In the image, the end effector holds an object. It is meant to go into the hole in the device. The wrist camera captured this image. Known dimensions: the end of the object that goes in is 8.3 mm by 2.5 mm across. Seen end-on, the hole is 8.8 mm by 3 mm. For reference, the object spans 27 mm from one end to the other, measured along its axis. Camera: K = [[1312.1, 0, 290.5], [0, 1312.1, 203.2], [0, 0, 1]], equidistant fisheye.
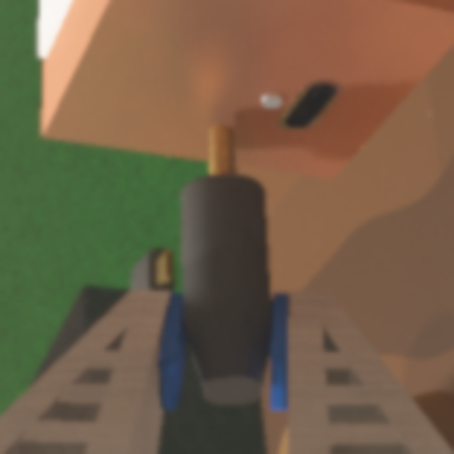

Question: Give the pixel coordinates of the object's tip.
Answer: (222, 142)

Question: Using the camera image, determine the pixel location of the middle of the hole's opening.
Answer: (310, 106)

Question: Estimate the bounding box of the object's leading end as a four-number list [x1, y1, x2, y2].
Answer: [208, 123, 235, 160]

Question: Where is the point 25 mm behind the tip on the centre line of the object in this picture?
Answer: (231, 374)

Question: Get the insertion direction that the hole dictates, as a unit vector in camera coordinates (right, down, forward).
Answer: [-0.08, -0.88, 0.47]

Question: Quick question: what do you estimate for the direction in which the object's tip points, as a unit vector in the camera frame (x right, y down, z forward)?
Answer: [-0.06, -0.91, 0.42]

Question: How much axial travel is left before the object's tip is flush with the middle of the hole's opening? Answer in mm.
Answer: 1.4 mm

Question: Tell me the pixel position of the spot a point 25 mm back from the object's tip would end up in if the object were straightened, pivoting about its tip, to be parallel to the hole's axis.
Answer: (236, 368)

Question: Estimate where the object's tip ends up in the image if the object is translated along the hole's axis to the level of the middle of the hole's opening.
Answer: (221, 130)

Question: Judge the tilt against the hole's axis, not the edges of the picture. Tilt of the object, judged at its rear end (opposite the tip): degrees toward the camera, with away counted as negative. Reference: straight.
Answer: -3°

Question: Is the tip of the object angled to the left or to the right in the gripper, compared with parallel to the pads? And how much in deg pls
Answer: Left, 3°

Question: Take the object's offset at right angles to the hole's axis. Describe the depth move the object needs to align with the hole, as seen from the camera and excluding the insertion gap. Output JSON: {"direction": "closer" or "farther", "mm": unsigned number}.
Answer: {"direction": "closer", "mm": 3.4}

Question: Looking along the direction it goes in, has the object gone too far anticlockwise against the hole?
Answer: Yes

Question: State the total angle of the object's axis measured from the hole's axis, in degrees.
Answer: 4°
